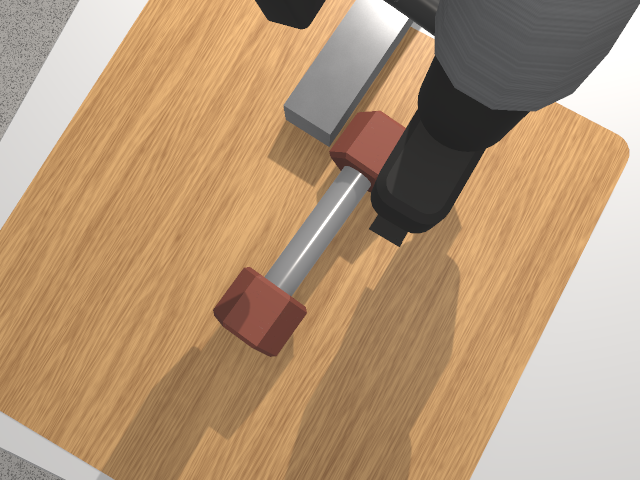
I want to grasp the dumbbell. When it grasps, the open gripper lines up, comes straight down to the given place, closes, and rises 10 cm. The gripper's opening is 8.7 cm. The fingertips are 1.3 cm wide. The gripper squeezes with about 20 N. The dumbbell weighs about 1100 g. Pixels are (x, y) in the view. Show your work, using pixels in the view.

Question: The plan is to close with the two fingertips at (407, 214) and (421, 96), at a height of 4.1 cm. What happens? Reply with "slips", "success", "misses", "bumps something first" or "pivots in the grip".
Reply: Way in: clear.
The fingers overlap it by 0.7 cm from their tips.
They meet a corner or a slope.
That's too steep for friction to hold.
Answer: slips
